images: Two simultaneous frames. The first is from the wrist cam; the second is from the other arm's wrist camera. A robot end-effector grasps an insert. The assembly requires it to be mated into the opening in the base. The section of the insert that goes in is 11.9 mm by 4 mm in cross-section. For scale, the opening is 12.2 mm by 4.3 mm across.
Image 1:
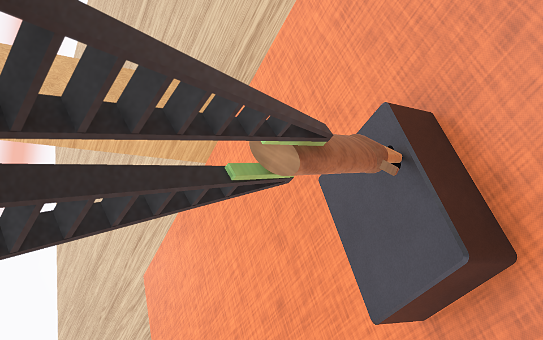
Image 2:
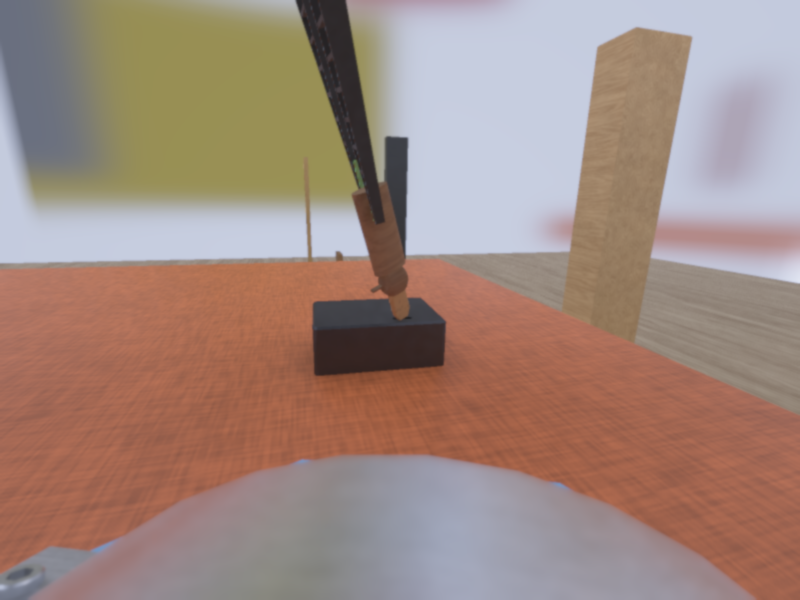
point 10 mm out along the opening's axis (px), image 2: (402, 301)
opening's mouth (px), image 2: (402, 318)
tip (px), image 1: (394, 153)
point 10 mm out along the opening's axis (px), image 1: (375, 154)
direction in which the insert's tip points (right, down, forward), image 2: [0.22, 0.85, 0.48]
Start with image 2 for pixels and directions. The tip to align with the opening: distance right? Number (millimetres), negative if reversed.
-0.4
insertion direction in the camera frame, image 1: [0.85, 0.10, 0.51]
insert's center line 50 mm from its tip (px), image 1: (325, 153)
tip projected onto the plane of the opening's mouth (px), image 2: (403, 319)
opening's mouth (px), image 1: (393, 157)
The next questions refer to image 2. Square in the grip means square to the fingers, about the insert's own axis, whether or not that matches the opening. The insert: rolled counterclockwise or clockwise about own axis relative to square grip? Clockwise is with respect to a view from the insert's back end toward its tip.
counterclockwise
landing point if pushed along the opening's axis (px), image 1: (396, 154)
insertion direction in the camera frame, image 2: [-0.02, 0.97, 0.26]
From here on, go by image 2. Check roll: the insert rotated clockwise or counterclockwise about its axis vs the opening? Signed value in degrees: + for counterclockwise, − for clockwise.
+27
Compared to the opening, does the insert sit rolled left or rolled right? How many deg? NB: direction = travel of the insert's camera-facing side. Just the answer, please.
right, 27 degrees
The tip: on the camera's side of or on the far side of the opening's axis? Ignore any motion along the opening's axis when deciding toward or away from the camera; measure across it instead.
camera's side
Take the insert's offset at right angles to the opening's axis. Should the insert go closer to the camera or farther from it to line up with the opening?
Farther
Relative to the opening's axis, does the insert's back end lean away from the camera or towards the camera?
towards
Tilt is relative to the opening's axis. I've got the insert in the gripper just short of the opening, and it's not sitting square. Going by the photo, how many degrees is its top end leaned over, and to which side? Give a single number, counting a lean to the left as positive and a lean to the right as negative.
14°
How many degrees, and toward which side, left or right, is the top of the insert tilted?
14 degrees, left
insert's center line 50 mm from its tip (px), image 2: (382, 238)
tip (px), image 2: (403, 317)
